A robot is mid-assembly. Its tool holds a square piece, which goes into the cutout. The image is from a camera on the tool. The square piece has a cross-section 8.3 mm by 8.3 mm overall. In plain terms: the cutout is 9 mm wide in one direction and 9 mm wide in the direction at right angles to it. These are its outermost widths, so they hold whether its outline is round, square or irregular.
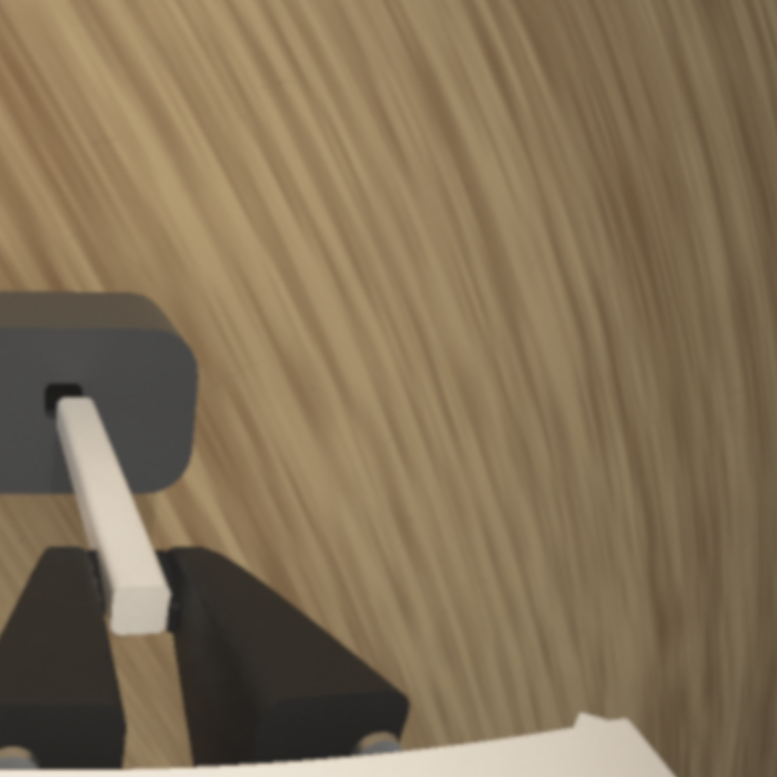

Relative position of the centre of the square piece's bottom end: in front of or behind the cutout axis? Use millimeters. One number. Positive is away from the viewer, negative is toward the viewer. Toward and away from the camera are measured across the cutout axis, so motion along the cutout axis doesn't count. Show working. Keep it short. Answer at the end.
Tip at (75, 415), cutout at (63, 401)
Gap along the axis ≈ 6.6 mm
Pushed straight in, it lands at (73, 405)
Its miss has a component of 6.5 px away from the viewer
Scale that way ≈ 3.99 px/mm
Offset = 6.5 / 3.99 = 1.6 mm
Final answer: 1.6
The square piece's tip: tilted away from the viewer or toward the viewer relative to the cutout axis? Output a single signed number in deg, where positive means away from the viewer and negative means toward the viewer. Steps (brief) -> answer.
Tip at (75, 415)
50 mm back along its center line: (108, 513)
If it were straight, that would be at (94, 511)
The difference has a component of 4.7 px away from the viewer
At about 5.07 px/mm, that's 4.7 / 5.07 = 0.9 mm
Its back end leans asin(0.9 / 50) = 1° that way, so its tip points toward the viewer
Final answer: -1
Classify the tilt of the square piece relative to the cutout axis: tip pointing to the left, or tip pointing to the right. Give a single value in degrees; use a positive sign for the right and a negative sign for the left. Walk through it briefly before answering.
Tip at (75, 415)
50 mm back along its center line: (108, 513)
If it were straight, that would be at (94, 511)
The difference has a component of 13.4 px to the right
At about 5.69 px/mm, that's 13.4 / 5.69 = 2.4 mm
Its back end leans asin(2.4 / 50) = 3° that way, so its tip points to the left
Final answer: -3
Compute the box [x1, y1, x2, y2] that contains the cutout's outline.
[44, 382, 83, 419]
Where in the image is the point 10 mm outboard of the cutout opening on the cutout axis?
(66, 415)
